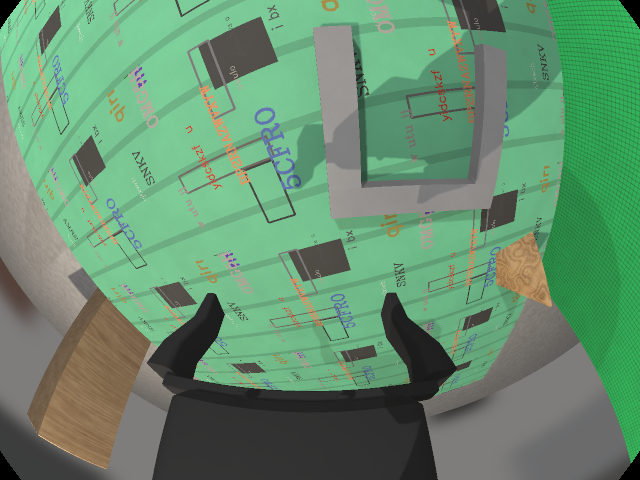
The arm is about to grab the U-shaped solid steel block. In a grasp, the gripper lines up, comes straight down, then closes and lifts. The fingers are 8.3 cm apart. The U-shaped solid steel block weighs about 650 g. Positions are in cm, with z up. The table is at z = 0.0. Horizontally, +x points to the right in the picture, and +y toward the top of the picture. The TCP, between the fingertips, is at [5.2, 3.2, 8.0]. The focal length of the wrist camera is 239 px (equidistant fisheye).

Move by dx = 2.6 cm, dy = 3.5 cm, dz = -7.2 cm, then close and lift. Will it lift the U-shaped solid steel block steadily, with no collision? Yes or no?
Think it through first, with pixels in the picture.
Open fingertips: [280, 186] and [403, 186]
Their height above the table: 0.8 cm
Way in: a finger hits the U-shaped solid steel block at [405, 185].
Answer: No
